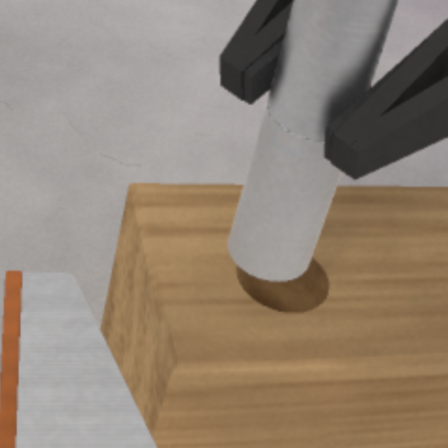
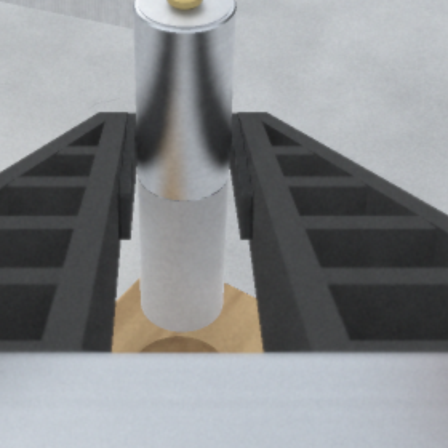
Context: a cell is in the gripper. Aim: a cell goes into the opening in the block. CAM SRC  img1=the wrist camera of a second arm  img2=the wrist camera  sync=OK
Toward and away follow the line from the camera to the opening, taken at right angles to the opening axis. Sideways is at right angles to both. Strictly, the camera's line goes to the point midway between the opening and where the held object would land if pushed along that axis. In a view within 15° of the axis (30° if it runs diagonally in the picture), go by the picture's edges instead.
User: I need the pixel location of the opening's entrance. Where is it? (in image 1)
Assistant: (283, 277)
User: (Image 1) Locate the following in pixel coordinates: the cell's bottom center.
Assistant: (268, 253)
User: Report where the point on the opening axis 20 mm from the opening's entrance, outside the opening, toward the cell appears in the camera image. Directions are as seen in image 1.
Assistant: (323, 160)
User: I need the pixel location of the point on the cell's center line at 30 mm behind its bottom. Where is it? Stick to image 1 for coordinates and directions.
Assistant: (330, 51)
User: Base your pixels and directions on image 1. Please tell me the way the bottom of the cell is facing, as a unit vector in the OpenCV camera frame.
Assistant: [-0.11, 0.77, 0.63]
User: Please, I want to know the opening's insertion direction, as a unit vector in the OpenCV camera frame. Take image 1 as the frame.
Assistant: [-0.11, 0.77, 0.63]
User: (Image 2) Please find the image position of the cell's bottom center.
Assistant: (181, 302)
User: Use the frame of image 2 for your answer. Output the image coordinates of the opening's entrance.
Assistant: (179, 373)
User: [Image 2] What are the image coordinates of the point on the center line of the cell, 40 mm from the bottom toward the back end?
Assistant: (184, 35)
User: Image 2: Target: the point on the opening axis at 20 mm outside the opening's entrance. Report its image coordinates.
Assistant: (180, 261)
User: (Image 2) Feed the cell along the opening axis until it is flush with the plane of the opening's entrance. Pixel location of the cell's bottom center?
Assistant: (181, 341)
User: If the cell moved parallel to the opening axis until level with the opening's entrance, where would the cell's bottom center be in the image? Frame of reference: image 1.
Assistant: (254, 293)
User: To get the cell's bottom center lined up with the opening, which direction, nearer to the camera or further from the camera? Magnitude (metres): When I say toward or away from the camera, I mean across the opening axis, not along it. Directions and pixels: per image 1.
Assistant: further, 0.0047 m
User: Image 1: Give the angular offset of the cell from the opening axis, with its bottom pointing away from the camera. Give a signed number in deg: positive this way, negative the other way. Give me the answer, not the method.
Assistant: 0
